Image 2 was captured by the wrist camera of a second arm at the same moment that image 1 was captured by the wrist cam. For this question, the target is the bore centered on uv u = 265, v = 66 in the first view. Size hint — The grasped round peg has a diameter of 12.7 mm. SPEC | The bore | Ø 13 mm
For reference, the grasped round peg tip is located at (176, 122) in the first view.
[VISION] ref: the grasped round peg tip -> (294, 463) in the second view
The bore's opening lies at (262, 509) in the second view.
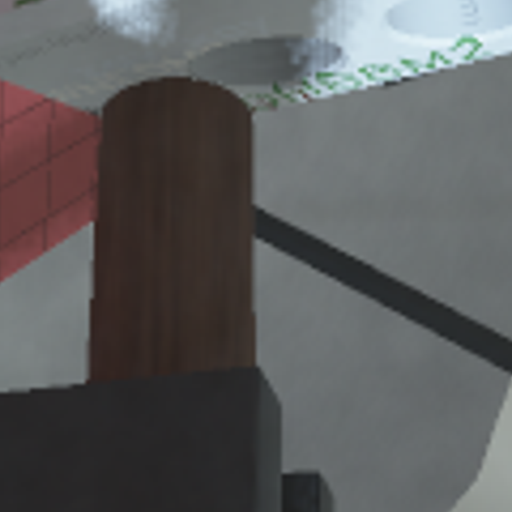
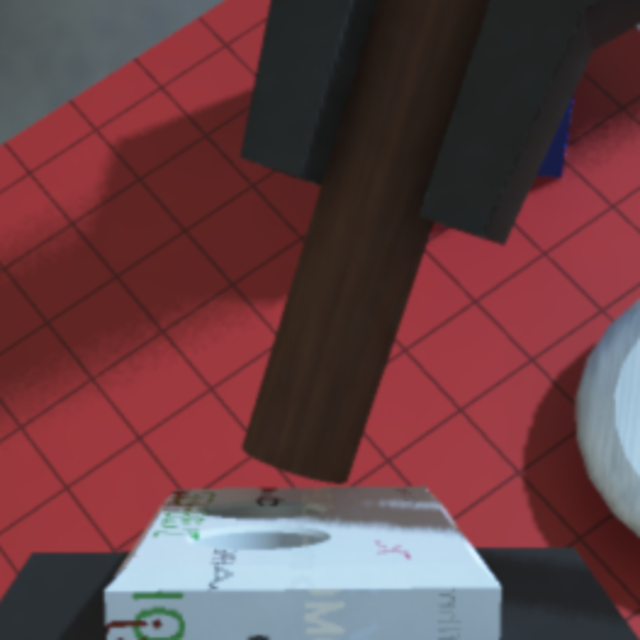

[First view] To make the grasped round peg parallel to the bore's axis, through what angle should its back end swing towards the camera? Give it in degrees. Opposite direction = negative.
-18.0
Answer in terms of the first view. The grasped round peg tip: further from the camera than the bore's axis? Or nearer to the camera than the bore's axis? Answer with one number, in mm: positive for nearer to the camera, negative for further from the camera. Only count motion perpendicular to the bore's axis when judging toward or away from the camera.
-0.1
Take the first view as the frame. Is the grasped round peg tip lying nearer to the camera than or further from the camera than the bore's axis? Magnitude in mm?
further, 0.1 mm
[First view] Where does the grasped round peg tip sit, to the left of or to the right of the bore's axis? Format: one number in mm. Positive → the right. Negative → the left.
-7.9
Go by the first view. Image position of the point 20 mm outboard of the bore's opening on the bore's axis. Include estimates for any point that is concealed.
(290, 301)
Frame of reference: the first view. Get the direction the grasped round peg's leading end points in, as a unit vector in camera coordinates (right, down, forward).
[0.03, -0.89, 0.45]
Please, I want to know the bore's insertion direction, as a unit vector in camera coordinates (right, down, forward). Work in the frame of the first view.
[-0.08, -0.98, 0.16]
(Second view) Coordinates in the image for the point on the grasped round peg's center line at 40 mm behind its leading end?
(411, 98)
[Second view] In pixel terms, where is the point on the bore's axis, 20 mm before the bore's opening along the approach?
(260, 320)
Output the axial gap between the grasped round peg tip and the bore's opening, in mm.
4.1 mm
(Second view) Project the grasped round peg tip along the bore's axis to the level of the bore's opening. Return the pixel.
(295, 499)
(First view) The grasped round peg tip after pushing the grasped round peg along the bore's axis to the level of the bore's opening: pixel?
(172, 76)
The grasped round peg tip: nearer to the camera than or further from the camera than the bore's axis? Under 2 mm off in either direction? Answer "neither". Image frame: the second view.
further
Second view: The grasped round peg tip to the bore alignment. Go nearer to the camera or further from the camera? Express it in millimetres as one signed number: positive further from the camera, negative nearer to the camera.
-7.0
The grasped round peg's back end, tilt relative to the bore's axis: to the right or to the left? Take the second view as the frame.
right
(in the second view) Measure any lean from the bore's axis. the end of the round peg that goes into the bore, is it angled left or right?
left
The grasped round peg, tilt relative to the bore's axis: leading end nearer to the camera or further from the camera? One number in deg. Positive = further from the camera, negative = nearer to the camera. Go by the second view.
+4.3
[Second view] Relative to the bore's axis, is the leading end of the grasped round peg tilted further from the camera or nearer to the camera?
further
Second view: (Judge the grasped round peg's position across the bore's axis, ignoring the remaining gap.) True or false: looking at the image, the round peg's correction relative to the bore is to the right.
False
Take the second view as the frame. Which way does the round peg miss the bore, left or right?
right
